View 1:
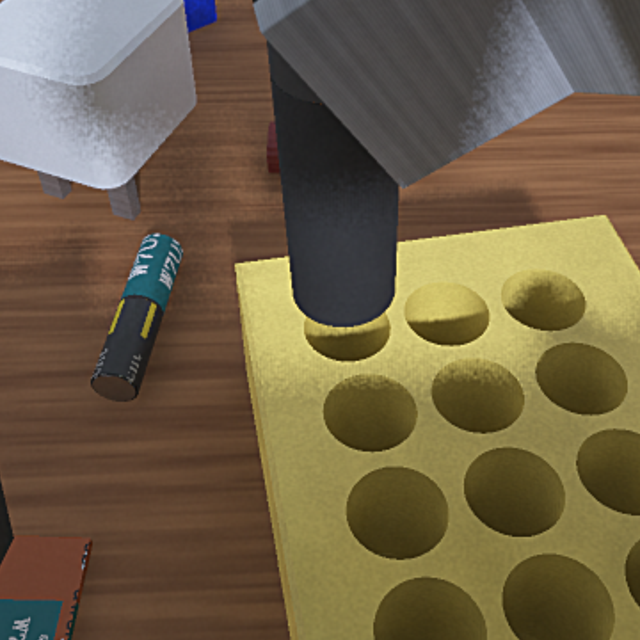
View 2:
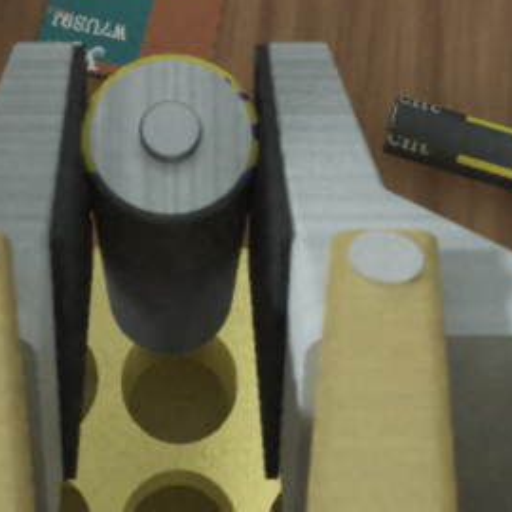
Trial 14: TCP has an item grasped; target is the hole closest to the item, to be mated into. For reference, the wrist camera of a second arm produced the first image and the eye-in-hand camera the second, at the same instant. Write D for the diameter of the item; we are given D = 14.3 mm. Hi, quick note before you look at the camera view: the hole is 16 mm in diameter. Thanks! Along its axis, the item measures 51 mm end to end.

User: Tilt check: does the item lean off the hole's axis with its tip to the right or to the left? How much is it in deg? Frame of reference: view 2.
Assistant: 0°
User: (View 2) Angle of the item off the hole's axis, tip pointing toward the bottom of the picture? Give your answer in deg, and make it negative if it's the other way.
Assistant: 2
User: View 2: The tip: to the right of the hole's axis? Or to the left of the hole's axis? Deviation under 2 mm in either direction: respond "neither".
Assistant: neither
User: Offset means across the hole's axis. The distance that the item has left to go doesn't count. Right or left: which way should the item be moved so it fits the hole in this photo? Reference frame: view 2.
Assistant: right
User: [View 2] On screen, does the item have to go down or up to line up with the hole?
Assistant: Down
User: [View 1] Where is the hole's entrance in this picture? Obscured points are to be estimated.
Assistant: (370,411)
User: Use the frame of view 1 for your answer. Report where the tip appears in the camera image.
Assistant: (343,289)
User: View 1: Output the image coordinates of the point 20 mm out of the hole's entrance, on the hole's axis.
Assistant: (375,335)
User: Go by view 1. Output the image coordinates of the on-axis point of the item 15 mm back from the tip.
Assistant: (341,208)
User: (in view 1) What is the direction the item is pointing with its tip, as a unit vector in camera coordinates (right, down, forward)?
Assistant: [0.03, 0.65, 0.76]
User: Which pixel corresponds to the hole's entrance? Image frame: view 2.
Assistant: (179,381)
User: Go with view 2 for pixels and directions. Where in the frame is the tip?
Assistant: (170,291)
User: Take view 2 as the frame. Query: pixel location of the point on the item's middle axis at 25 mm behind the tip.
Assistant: (170,227)
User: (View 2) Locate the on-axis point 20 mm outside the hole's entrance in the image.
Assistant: (180,358)
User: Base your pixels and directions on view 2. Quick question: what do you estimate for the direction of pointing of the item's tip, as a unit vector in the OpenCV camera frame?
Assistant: [0.00, 0.49, 0.87]
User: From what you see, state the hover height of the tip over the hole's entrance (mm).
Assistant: 32.7
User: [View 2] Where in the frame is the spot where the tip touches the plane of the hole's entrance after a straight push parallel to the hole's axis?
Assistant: (170,339)
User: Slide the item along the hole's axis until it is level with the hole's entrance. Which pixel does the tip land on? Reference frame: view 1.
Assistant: (340,422)
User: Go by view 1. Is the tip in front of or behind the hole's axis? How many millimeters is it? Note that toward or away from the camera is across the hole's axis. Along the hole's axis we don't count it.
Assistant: 2.6 mm in front
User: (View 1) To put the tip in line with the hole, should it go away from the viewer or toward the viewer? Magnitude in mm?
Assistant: 2.6 mm away
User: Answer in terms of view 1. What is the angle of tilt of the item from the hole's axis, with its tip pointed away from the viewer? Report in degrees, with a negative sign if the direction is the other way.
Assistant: 1
